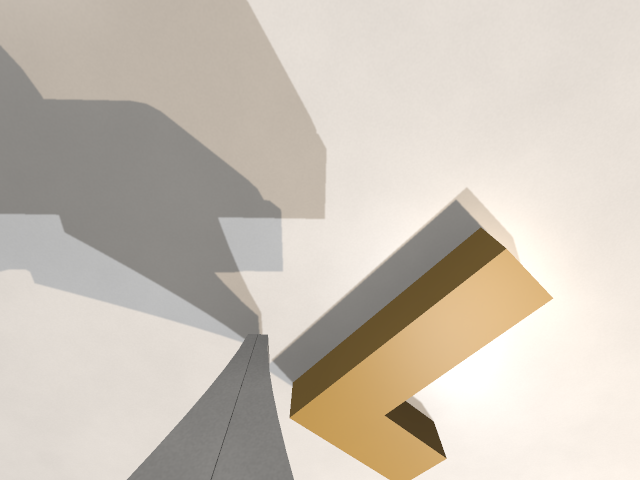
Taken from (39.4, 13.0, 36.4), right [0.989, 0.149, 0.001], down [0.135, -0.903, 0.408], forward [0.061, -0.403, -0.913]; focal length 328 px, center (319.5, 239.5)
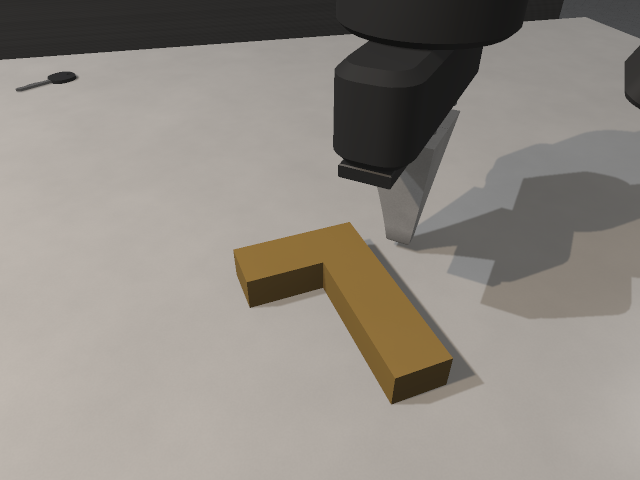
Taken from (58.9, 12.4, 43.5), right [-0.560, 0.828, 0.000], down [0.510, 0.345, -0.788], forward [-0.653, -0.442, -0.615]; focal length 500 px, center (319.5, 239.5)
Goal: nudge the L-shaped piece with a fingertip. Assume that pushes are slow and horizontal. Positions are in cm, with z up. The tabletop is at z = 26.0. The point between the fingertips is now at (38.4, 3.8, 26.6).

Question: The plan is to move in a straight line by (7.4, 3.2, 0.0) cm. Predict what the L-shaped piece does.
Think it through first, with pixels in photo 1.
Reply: The push goes from (259, 345) to (472, 300).
In photo 1, it goes mostly right.
The center of mass is at (398, 373). Projected to the push's height, it's at (397, 368).
The push's line passes above the center of mass.
Pushing right, above the center of mass, turns it clockwise.
Answer: It slides, and turns clockwise by about 20° (seen from above).
